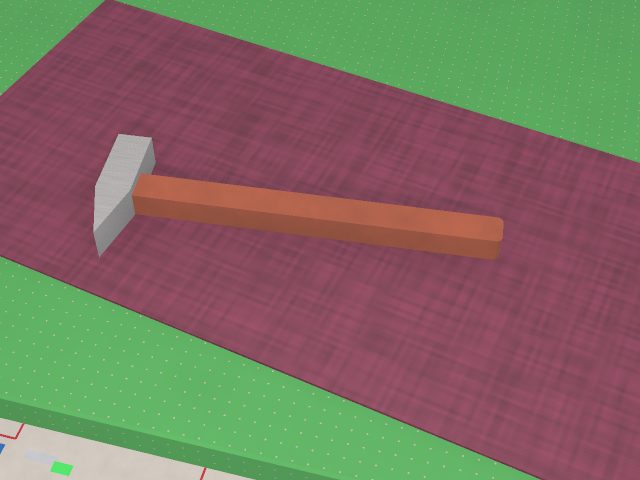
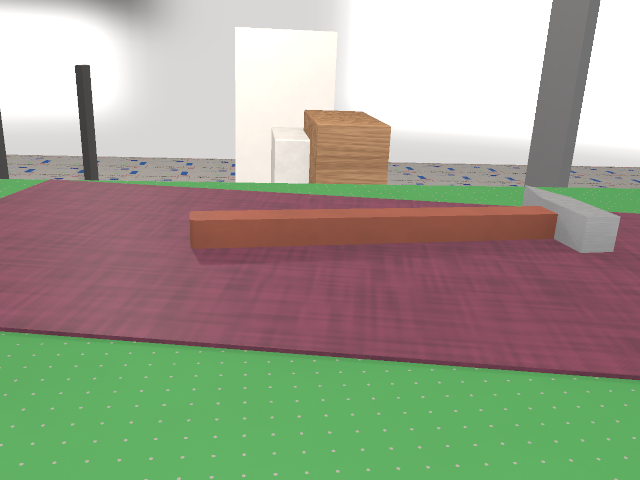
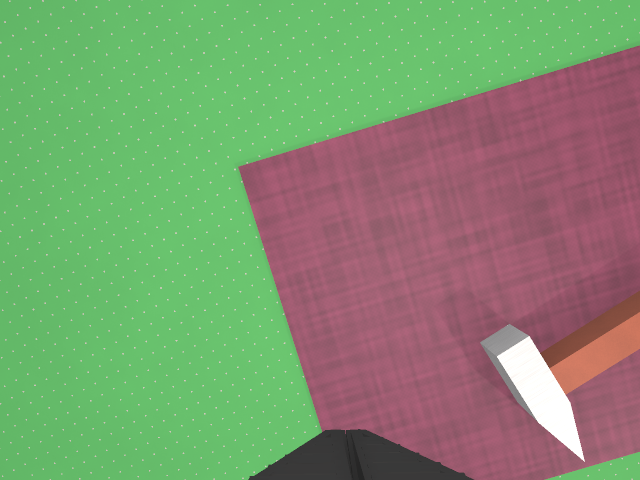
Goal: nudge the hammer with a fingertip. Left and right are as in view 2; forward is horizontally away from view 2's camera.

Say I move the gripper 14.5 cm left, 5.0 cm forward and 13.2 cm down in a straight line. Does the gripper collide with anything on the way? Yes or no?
No
